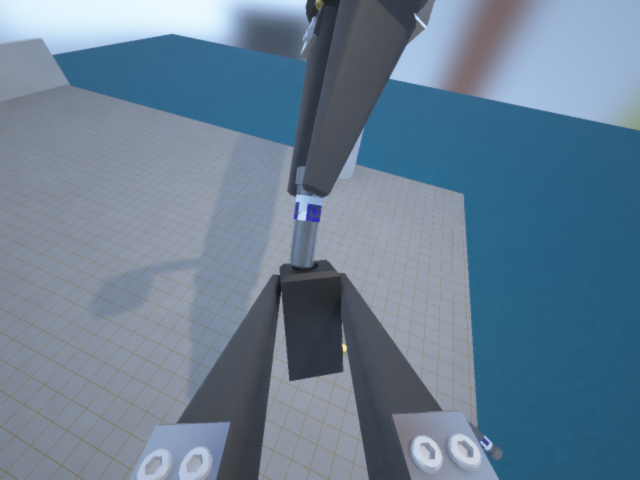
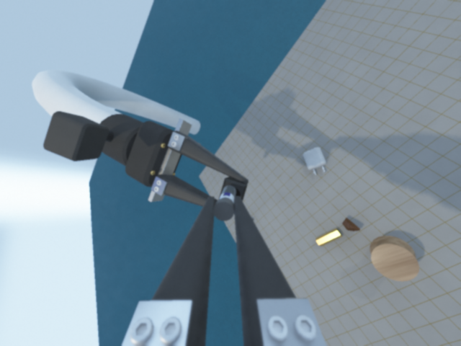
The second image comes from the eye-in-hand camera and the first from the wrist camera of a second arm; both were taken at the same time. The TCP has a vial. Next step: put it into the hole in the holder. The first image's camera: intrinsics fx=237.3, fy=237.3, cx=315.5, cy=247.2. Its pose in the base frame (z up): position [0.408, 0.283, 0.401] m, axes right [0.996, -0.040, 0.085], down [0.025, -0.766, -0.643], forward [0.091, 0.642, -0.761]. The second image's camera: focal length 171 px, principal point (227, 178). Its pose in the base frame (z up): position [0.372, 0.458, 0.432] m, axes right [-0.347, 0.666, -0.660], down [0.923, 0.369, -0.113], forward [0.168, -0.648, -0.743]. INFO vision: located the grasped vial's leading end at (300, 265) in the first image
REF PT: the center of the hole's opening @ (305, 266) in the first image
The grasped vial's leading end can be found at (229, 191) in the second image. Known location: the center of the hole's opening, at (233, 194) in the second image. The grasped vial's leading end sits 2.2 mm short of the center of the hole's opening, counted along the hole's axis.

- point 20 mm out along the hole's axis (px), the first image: (302, 228)
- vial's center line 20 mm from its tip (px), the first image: (305, 226)
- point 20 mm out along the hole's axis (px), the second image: (231, 198)
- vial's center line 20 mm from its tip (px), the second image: (227, 198)
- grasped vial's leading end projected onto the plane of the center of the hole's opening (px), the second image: (229, 191)
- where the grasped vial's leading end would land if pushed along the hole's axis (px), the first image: (300, 269)
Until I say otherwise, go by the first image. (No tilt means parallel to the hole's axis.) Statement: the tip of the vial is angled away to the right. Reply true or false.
false
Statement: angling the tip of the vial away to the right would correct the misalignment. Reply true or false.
true
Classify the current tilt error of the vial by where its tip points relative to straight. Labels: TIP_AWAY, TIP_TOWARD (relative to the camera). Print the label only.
TIP_TOWARD
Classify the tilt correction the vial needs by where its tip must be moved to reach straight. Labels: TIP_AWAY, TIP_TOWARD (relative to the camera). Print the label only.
TIP_AWAY
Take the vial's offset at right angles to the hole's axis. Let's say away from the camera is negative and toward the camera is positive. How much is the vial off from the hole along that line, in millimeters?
+4.8 mm
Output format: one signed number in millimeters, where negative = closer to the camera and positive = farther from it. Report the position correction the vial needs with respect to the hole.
4.8
